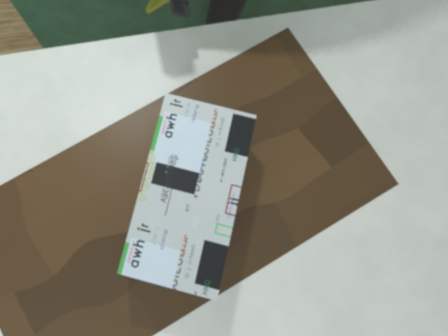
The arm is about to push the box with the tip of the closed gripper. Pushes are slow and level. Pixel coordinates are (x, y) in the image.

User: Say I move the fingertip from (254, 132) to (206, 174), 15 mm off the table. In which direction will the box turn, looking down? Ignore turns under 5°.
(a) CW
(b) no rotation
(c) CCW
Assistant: c
